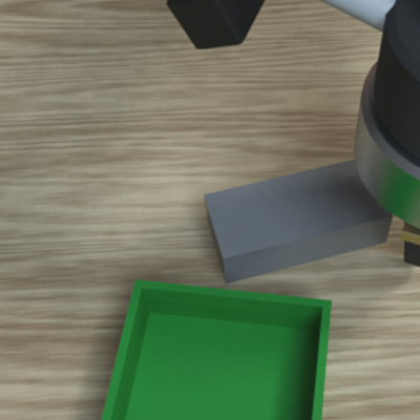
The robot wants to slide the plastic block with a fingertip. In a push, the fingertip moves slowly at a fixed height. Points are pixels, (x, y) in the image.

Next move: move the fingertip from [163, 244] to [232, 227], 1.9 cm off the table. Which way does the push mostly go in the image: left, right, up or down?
right

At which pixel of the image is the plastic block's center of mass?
[297, 219]

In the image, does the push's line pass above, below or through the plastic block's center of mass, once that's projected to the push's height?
Through it

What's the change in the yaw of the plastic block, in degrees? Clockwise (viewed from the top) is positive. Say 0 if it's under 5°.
0
